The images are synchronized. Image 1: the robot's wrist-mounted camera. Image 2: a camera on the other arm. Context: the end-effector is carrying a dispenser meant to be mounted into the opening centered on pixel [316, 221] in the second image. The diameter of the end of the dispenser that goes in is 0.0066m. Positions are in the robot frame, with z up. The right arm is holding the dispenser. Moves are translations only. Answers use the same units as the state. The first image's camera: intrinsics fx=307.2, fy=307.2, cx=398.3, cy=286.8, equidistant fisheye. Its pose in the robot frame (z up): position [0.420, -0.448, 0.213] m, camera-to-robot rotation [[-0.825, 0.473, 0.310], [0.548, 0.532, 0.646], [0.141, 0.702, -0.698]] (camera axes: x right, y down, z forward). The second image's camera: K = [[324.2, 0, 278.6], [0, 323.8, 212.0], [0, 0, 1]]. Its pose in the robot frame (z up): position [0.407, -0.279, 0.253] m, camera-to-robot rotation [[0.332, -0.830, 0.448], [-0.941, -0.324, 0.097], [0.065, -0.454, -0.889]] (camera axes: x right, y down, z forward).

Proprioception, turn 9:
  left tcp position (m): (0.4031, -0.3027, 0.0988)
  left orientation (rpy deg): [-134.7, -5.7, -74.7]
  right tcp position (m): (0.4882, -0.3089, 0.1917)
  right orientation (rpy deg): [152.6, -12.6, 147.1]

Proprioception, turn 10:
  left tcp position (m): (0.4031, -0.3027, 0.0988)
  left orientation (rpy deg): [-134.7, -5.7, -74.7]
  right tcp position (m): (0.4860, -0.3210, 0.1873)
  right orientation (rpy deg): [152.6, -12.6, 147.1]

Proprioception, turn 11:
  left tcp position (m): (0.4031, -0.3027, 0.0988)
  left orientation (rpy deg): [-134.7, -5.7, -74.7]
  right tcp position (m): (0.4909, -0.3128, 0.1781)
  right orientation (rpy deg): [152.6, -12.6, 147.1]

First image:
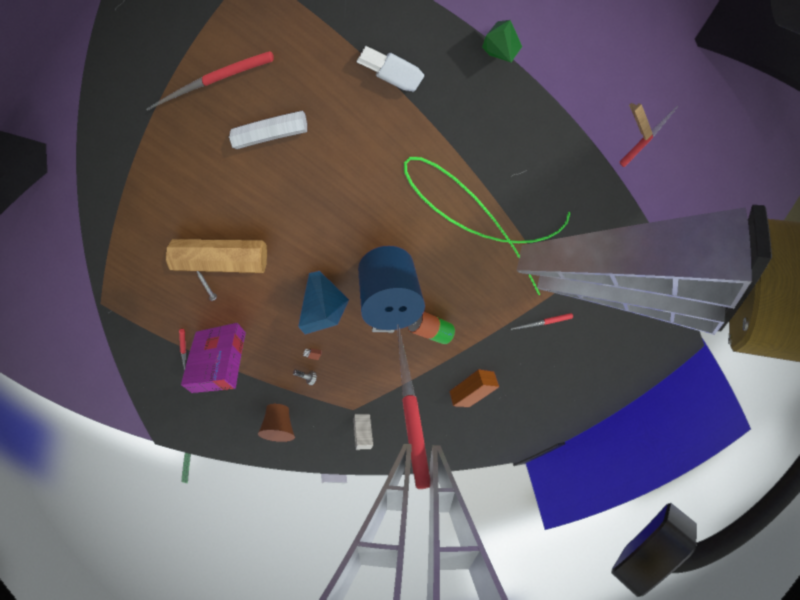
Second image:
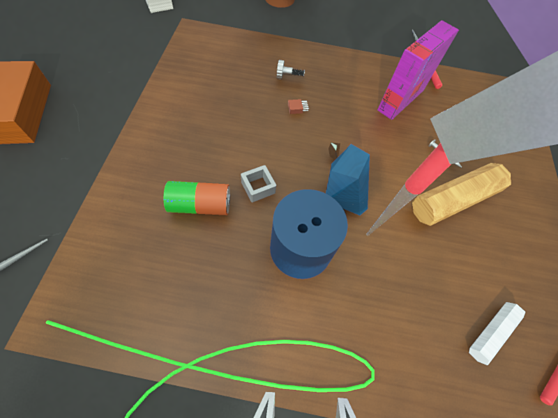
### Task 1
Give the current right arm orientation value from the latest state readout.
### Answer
[152.6, -12.6, 147.1]

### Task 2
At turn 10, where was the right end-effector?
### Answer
(0.4860, -0.3210, 0.1873)

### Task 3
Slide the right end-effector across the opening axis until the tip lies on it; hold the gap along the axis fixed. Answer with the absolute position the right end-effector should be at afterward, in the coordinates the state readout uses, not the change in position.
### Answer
(0.5105, -0.2856, 0.1781)

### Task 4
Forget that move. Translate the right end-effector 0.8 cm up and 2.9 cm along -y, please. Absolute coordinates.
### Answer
(0.4909, -0.3418, 0.1861)
